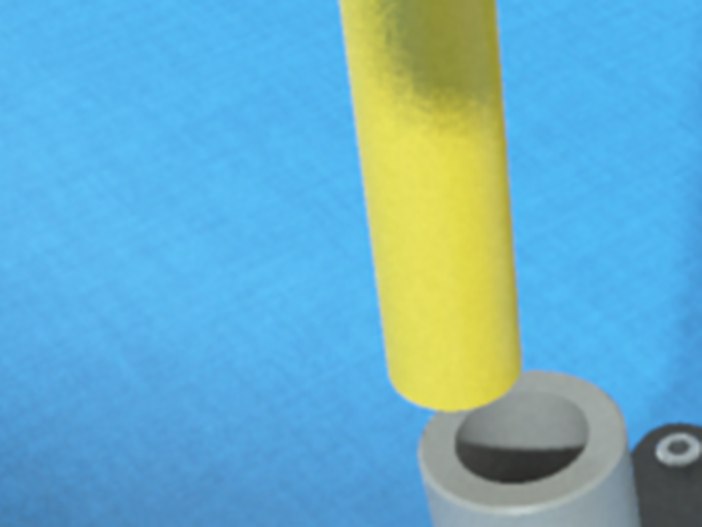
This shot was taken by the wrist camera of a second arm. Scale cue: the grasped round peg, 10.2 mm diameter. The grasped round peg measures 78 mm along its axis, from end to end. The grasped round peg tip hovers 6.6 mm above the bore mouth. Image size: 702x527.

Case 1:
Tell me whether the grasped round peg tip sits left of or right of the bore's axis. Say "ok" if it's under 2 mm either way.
left
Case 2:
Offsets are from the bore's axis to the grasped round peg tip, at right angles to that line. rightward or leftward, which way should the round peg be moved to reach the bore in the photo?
rightward
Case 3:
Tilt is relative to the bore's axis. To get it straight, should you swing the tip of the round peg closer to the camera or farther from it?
closer
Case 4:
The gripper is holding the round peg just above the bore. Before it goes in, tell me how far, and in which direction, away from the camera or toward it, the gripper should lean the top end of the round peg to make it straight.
3 degrees, away from the camera
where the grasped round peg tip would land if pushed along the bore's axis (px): [468, 426]
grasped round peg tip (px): [455, 364]
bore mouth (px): [522, 436]
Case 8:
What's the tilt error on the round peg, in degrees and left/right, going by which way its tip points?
4° left
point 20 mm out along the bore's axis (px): [485, 236]
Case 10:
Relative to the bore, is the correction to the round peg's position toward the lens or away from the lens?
Toward the lens
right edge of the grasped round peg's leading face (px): [522, 355]
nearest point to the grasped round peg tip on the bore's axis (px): [510, 374]
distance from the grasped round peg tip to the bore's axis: 4.6 mm
